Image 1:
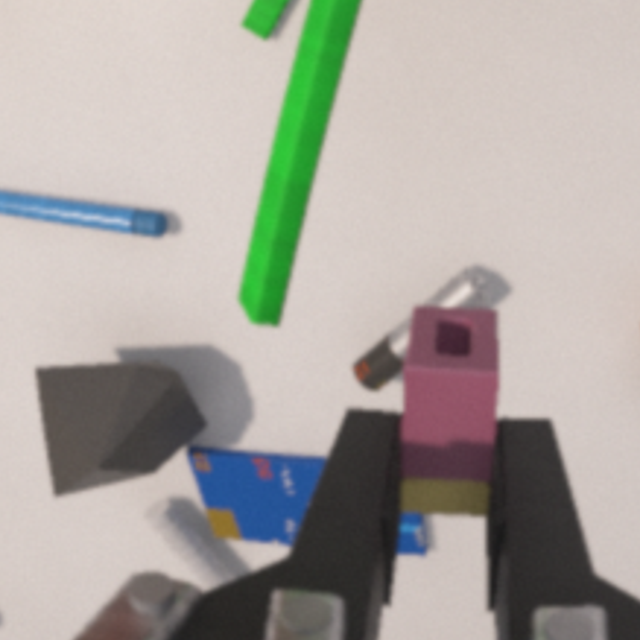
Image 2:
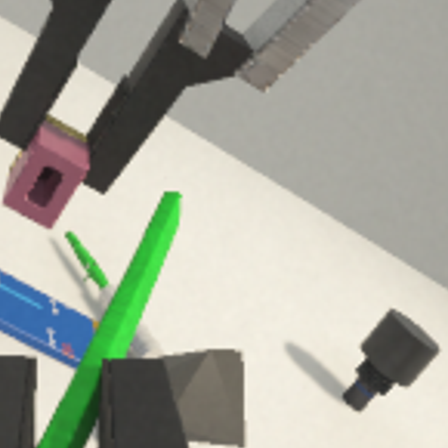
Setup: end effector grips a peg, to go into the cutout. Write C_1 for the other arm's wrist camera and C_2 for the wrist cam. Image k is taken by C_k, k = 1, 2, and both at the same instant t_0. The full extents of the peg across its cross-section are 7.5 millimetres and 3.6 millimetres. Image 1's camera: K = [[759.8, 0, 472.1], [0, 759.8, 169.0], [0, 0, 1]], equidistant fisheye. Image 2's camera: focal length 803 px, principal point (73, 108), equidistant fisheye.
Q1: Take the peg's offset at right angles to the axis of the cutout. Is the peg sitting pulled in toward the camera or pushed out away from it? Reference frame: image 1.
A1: Pulled in toward the camera, 7.9 mm.
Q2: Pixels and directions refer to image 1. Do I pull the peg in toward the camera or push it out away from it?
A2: Push it out away from the camera, 7.9 mm.
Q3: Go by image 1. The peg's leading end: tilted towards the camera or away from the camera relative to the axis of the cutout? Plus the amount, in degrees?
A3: Towards, 11°
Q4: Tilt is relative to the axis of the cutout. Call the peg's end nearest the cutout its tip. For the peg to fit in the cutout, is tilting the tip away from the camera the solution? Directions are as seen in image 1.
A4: Yes
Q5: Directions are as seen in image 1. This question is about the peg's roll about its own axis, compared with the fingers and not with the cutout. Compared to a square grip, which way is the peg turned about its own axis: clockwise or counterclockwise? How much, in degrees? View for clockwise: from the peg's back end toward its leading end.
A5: Counterclockwise, 1°
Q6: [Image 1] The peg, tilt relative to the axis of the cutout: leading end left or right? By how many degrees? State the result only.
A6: Left, 14°
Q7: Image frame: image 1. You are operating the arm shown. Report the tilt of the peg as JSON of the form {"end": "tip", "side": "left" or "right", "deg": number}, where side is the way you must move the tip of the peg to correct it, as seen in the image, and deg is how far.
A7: {"end": "tip", "side": "right", "deg": 14}
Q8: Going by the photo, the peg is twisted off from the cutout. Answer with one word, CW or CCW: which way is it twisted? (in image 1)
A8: CCW
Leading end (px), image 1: (258, 311)
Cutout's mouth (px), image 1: (453, 336)
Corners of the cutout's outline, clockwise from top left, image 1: (437, 317), (472, 319), (471, 355), (434, 353)
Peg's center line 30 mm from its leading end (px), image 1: (321, 51)
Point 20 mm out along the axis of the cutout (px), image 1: (462, 192)
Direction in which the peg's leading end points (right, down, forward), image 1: [-0.27, 0.95, 0.13]
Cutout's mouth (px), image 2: (44, 187)
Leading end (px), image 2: (171, 209)
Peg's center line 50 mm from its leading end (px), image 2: (105, 354)
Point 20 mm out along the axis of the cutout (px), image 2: (41, 224)
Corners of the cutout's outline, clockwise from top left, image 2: (45, 164), (65, 175), (44, 209), (24, 199)
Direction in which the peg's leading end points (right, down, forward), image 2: [0.29, -0.30, 0.91]
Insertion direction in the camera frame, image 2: [0.00, -0.24, 0.97]
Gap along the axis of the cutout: 8.4 mm
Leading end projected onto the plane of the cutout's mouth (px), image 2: (166, 194)
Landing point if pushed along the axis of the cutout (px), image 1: (263, 372)
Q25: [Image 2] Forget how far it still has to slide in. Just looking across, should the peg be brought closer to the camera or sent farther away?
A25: closer
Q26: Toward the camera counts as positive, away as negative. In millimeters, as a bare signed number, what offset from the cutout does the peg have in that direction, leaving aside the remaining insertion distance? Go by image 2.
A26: -4.7
